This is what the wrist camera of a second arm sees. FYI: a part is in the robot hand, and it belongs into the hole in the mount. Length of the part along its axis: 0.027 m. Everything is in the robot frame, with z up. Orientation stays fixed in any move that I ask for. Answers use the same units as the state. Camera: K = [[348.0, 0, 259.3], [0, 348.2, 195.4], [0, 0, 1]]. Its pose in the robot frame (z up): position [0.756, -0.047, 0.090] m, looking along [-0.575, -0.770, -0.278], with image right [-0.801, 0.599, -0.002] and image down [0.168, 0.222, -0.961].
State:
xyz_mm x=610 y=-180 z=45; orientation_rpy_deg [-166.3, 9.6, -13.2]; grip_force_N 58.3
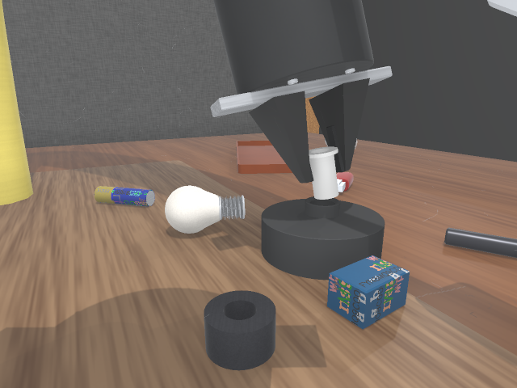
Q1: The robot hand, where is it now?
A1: x=610 y=-180 z=45
